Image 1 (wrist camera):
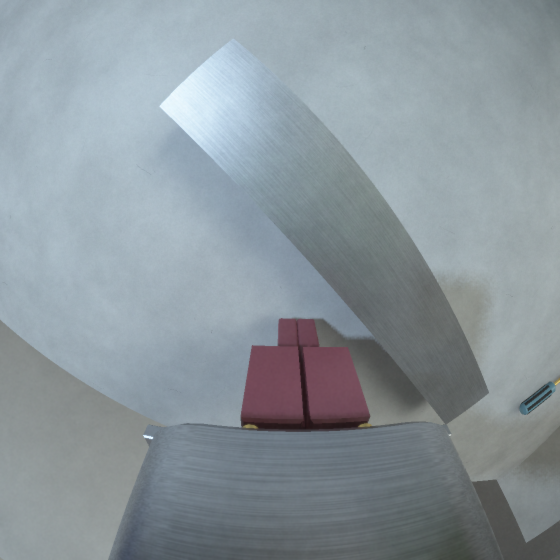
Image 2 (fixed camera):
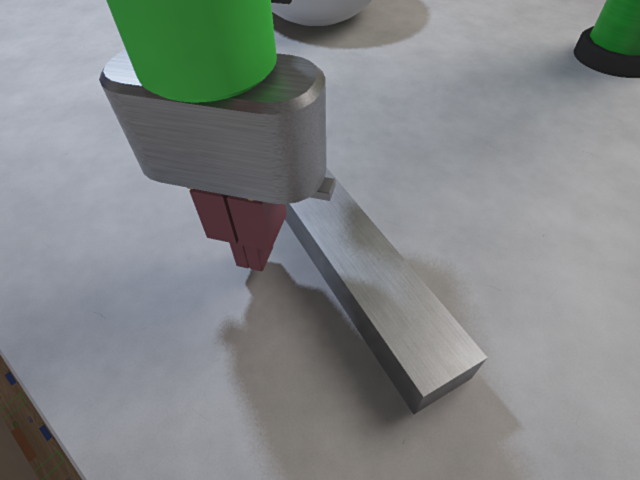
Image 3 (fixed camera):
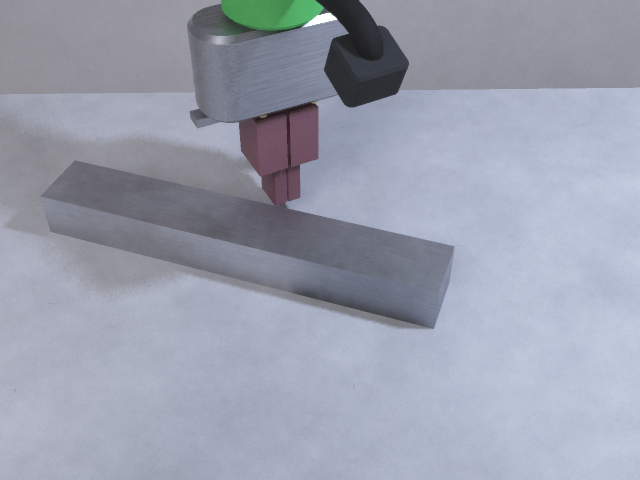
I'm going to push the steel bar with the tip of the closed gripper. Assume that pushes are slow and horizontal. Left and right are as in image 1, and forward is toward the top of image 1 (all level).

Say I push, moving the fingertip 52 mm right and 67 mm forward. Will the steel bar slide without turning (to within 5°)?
No.

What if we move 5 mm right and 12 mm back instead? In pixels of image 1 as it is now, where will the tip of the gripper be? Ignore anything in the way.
(304, 352)

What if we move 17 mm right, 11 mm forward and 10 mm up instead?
(329, 328)

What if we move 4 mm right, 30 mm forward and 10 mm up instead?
(305, 293)
